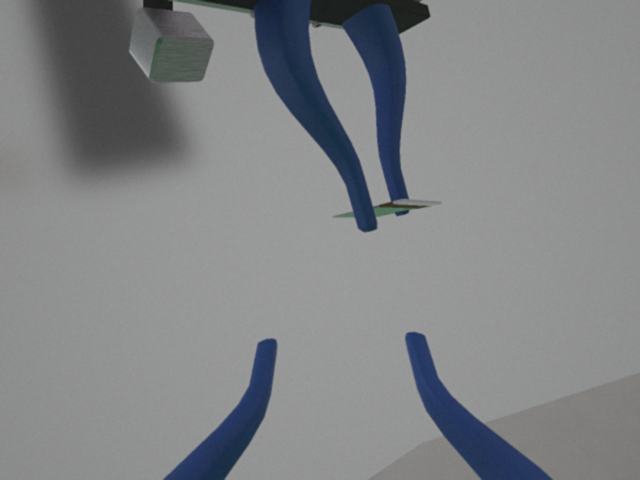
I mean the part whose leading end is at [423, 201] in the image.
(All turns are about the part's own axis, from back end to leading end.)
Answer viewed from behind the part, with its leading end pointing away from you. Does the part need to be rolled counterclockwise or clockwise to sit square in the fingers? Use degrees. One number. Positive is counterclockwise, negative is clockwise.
-15
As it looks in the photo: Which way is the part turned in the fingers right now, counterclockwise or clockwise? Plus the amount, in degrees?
Clockwise, 15 degrees
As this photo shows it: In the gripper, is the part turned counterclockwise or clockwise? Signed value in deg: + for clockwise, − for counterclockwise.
15
